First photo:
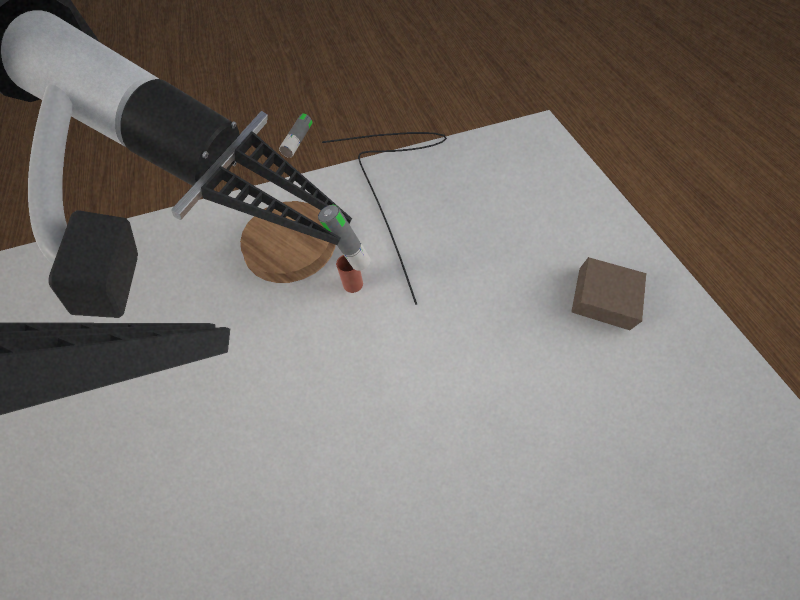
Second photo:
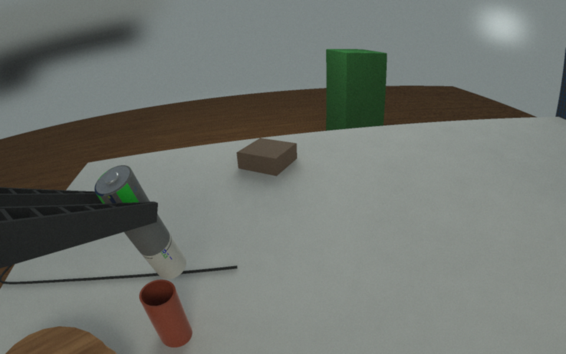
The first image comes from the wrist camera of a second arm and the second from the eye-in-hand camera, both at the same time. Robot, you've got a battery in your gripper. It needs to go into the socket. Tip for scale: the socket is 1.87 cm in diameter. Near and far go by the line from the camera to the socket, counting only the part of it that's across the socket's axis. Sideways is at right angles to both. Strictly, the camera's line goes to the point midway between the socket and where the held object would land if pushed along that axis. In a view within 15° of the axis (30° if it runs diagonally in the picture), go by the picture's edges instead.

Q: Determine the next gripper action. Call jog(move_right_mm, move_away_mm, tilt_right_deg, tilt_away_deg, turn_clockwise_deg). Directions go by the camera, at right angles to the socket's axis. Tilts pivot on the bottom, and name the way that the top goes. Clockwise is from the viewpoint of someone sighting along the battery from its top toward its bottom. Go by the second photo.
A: jog(-13.2, -8.2, 13, 11, 0)
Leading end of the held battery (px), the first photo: (361, 262)
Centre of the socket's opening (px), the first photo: (347, 263)
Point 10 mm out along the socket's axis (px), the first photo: (345, 257)
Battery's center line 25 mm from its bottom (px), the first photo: (350, 245)
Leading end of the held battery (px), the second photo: (171, 265)
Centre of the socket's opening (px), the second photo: (157, 293)
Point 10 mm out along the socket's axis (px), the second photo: (151, 280)
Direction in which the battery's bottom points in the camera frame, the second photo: [0.13, 0.73, 0.67]
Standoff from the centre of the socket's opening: 8.4 mm
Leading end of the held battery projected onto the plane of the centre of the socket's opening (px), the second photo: (175, 275)
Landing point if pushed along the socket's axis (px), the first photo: (362, 267)
